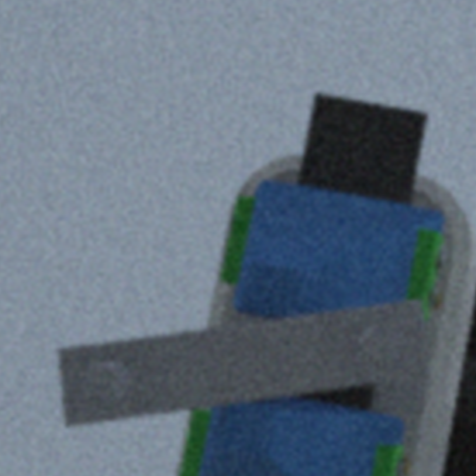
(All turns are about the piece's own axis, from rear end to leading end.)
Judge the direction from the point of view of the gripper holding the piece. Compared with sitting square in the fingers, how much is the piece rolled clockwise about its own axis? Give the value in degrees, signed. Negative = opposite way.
18
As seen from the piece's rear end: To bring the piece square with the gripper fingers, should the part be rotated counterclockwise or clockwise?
Counterclockwise
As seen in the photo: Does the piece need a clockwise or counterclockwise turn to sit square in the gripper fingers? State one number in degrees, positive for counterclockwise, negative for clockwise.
-18
